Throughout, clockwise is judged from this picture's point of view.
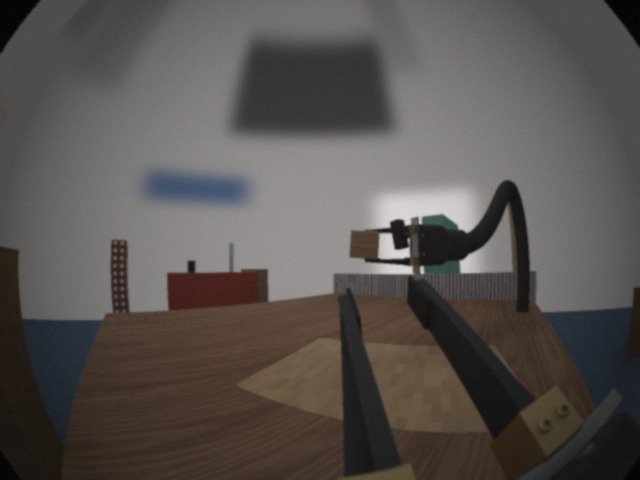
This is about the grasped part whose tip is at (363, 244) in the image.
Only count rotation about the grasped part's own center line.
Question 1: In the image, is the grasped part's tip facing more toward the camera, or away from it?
Toward
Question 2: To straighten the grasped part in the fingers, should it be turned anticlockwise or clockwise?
Anticlockwise
